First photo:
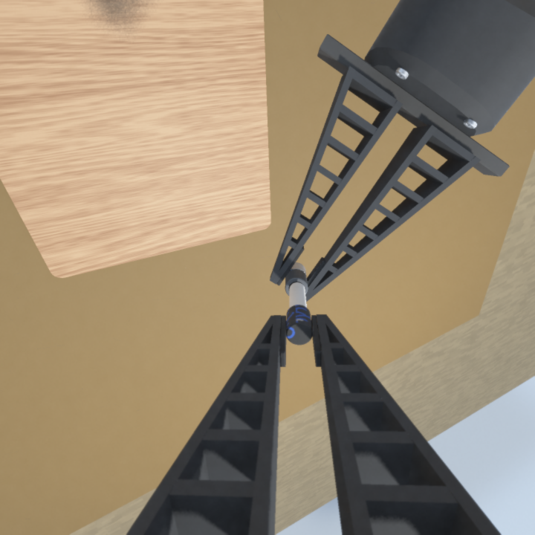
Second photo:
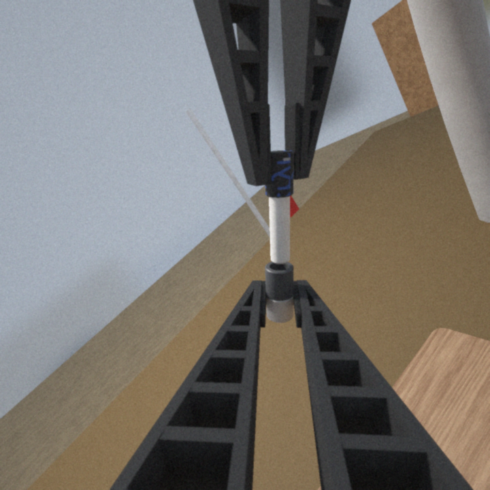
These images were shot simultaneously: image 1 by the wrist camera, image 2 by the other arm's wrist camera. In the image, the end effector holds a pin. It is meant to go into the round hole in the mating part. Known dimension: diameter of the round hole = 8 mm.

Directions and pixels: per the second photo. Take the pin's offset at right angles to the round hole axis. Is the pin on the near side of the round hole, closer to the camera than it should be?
Yes

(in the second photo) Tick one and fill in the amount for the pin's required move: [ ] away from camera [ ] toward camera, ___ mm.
Away from camera, 1.2 mm
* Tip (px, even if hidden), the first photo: (297, 288)
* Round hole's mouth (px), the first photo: (296, 288)
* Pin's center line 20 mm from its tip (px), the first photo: (298, 307)
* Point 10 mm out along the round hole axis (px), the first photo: (296, 297)
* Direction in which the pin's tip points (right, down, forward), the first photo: [0.06, -0.36, 0.93]
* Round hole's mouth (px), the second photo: (279, 266)
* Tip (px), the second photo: (280, 261)
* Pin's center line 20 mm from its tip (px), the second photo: (279, 212)
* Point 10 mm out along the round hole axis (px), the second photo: (278, 243)
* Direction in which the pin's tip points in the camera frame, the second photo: [0.06, 0.93, 0.37]
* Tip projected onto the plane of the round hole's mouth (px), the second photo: (280, 267)
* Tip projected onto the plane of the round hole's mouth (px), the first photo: (297, 286)

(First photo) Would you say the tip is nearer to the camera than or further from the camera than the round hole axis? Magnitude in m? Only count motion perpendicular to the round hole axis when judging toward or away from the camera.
0.0012 m nearer

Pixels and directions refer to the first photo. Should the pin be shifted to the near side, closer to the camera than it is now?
No
